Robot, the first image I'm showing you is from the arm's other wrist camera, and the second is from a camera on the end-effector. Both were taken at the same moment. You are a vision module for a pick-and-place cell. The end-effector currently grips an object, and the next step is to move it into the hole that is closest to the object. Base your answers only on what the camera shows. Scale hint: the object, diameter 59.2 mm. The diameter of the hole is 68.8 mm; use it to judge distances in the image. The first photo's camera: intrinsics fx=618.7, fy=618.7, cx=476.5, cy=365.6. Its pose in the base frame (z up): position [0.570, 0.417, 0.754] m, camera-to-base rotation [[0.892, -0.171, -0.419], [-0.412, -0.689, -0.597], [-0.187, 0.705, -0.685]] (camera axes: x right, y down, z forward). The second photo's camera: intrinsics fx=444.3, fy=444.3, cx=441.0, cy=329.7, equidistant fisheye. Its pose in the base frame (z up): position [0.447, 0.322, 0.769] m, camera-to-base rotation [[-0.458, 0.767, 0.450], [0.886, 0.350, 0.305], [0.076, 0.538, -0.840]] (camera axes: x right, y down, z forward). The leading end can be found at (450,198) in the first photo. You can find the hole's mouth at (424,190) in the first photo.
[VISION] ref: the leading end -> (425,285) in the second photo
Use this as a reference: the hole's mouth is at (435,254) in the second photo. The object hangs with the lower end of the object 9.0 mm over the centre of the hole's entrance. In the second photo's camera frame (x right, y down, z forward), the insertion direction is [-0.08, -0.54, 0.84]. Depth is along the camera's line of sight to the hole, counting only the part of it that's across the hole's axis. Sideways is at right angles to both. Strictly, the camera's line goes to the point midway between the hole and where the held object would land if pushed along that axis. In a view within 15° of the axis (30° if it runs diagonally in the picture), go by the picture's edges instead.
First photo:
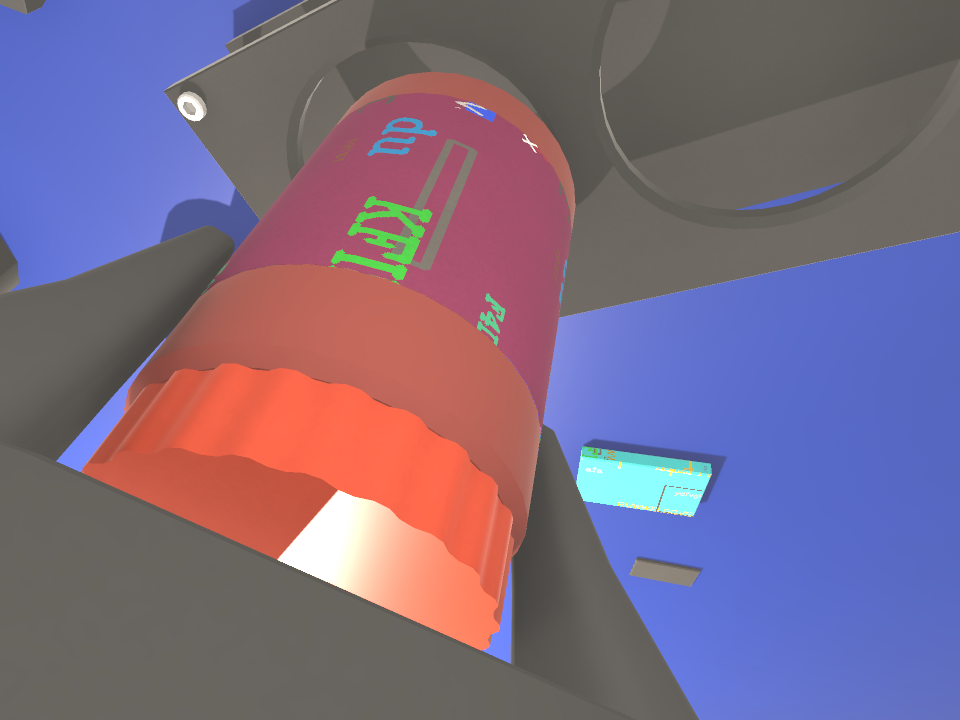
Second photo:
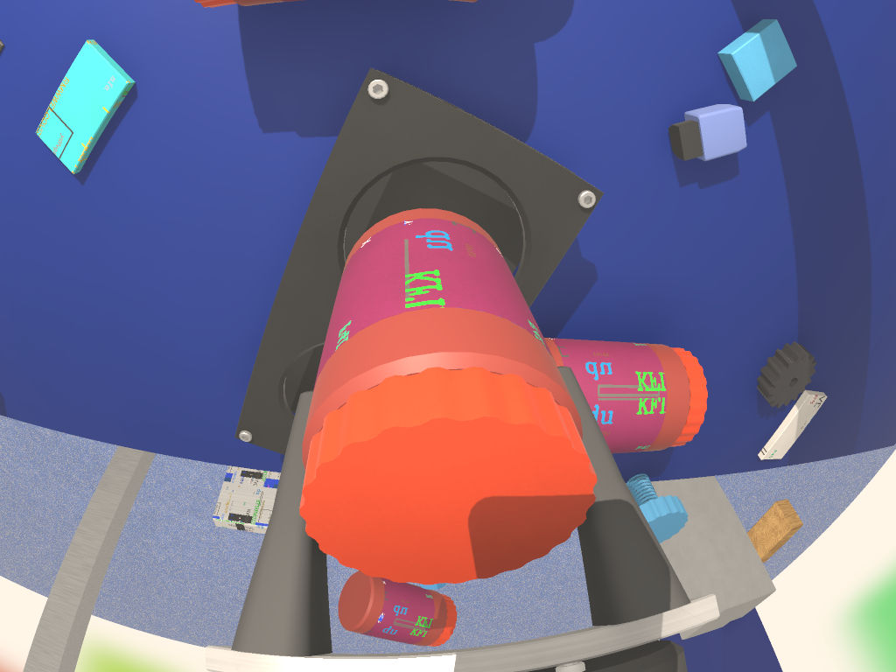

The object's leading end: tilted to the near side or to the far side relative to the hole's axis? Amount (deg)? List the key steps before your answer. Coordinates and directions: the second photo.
If it were straight, the object would be seen about 27° from end-on
It's seen about 27° from end-on
Its rear end leans 27 - 27 = 0°
Answer: 0 degrees

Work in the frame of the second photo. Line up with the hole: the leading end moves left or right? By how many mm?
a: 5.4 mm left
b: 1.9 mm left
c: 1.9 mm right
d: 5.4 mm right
d

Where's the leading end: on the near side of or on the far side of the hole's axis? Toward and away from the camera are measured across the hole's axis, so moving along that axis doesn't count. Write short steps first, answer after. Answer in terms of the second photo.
The second photo: leading end at (425,285), hole at (435,254)
The first photo: leading end at (450,198), hole at (424,190)
Let g be the gap along the axis, d the offset away from the second photo's camera, and s the offset to the right in the second photo
s ≈ -5.4 mm
In the second photo it looks 10.6 mm out along the axis: 0.39 g + 0.92 d + 0.04 s = 10.6
In the first photo it looks -1.1 mm out along the axis: 0.55 g - 0.83 d - 0.09 s = -1.1
Solving: g = 9.1 mm, d = 7.9 mm
Answer: far side
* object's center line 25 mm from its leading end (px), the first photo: (424,259)
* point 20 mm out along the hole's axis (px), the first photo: (403,234)
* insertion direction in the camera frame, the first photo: [0.19, -0.70, 0.68]
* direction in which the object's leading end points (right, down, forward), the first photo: [0.19, -0.70, 0.69]
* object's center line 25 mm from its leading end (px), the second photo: (428,322)
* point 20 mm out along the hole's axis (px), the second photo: (439,277)
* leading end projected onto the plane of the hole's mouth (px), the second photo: (424,275)
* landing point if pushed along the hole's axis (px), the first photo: (458,179)

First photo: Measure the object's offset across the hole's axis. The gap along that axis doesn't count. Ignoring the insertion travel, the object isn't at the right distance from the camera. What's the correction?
Move it farther from the camera.
